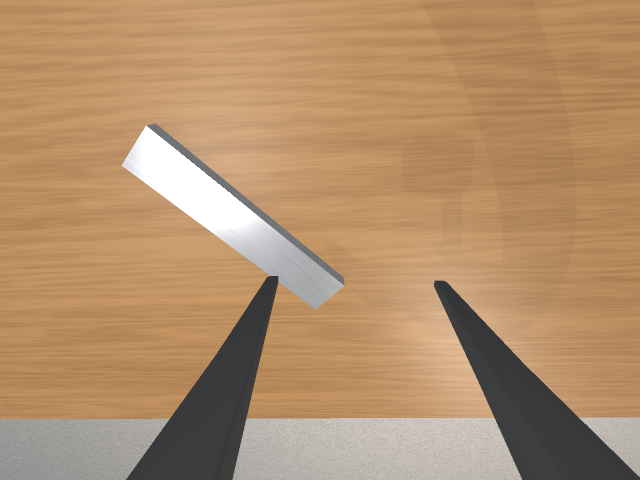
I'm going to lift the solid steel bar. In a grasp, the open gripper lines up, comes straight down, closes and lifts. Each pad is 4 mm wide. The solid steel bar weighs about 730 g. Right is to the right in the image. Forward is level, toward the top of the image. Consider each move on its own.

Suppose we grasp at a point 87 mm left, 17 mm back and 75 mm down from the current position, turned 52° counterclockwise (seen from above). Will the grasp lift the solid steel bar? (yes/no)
no

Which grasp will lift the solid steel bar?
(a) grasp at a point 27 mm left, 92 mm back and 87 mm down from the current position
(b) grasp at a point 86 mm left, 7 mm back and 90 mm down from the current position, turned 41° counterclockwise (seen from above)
(b)

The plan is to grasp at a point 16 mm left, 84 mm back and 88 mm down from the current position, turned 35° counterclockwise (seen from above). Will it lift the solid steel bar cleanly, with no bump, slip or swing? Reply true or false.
false

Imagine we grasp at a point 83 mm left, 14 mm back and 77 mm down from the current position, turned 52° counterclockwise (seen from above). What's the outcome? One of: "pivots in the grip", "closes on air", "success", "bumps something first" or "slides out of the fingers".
closes on air

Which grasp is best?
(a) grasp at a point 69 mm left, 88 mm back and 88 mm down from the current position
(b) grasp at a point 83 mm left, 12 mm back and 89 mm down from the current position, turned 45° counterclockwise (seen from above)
(b)

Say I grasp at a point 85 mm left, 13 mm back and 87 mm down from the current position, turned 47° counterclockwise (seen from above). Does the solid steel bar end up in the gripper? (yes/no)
yes

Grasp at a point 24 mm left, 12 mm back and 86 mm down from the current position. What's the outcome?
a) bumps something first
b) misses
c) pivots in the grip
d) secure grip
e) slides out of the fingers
a

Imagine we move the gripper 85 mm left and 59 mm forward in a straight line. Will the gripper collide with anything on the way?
No

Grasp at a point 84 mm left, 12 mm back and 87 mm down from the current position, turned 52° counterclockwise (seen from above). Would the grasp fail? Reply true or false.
false

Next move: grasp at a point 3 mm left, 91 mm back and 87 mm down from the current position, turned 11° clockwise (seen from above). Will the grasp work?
No.

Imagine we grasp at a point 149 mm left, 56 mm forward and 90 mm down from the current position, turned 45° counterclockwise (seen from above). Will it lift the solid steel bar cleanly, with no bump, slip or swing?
No.

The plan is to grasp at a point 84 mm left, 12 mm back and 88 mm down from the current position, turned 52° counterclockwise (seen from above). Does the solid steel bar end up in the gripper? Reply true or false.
true

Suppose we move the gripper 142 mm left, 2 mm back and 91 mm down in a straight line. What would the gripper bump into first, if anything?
The solid steel bar

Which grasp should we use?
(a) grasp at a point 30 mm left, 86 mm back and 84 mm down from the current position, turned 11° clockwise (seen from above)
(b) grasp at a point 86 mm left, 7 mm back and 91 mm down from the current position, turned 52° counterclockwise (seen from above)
(b)
